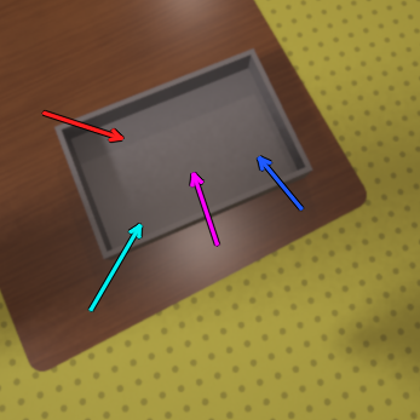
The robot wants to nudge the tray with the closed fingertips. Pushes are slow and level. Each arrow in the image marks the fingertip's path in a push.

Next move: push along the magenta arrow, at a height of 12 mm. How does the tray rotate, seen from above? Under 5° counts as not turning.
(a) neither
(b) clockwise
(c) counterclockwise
a
